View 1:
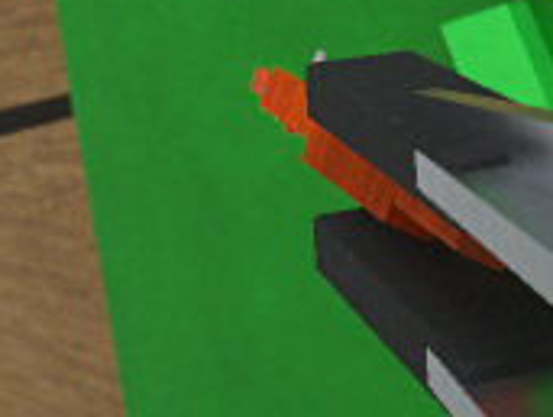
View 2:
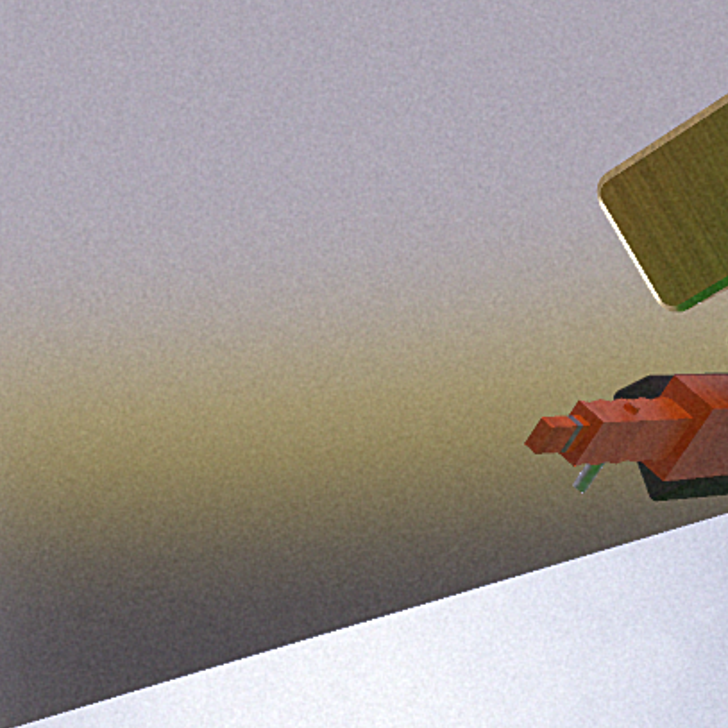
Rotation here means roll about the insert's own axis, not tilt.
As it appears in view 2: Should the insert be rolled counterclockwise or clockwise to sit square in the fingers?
Clockwise
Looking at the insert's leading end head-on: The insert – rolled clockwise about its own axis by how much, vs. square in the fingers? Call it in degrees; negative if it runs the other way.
-29
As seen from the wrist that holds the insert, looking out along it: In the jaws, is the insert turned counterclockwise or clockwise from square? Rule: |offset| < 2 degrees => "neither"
Clockwise
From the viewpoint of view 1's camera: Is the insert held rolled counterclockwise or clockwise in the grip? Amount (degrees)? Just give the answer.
29 degrees clockwise
